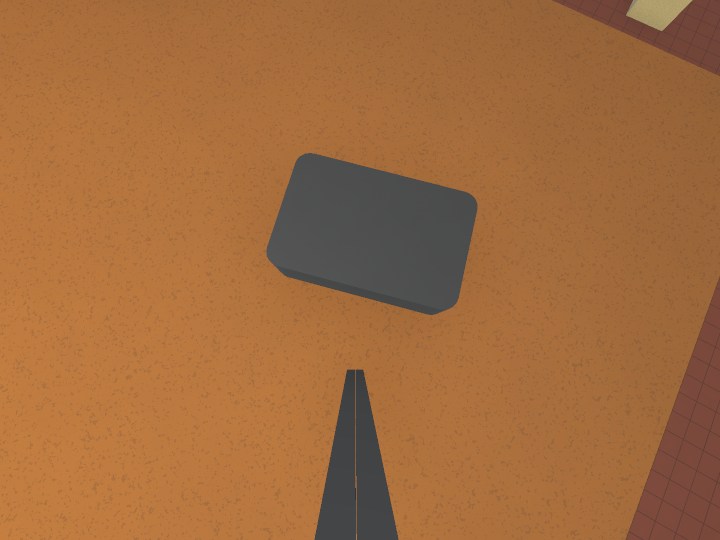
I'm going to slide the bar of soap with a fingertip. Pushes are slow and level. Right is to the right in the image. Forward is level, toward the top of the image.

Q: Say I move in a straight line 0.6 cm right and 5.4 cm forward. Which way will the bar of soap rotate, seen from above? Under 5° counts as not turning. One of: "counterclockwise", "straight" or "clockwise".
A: straight
